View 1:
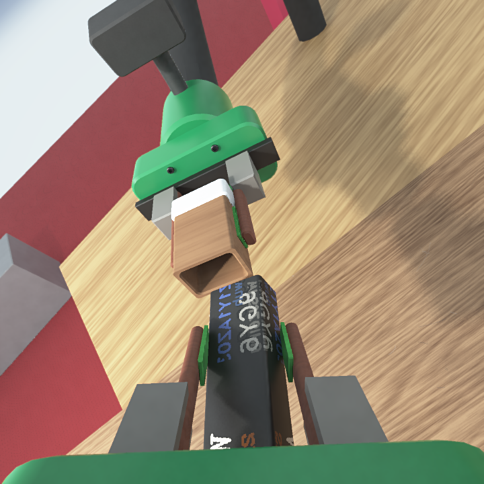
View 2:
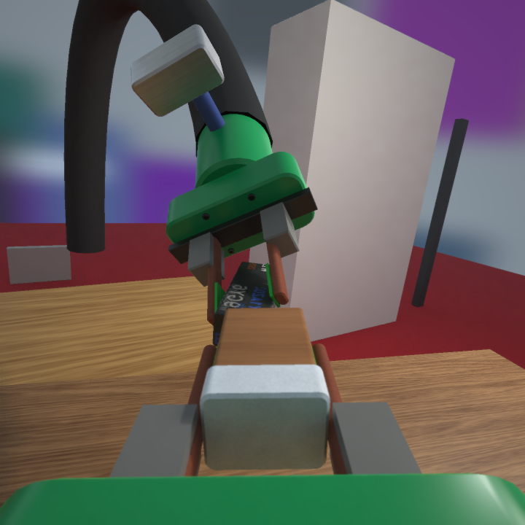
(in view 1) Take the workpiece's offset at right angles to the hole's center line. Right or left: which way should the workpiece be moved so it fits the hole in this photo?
left
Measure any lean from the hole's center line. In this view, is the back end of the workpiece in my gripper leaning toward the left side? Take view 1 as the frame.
Yes
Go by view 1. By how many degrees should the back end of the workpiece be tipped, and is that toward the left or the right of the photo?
6°, toward the right.
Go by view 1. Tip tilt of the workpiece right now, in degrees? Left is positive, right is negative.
-6°
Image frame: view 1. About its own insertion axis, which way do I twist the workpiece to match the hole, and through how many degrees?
Clockwise, through 6 degrees.
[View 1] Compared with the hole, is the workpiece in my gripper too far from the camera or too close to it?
It's too far from the camera.
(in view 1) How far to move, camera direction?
2.1 mm toward the camera.
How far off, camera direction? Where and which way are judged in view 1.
2.1 mm too far from the camera.
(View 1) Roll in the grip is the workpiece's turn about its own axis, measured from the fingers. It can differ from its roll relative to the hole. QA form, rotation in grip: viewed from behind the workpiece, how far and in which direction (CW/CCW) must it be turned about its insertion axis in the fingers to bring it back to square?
29° CW
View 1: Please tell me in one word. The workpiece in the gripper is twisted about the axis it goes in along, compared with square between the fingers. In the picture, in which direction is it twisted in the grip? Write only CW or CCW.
CCW
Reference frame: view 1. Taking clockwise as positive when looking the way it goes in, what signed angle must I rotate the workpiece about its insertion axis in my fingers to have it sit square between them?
29°
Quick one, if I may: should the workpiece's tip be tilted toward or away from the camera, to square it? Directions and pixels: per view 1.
Away
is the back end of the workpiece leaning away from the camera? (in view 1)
yes
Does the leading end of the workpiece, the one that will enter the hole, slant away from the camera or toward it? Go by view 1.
toward
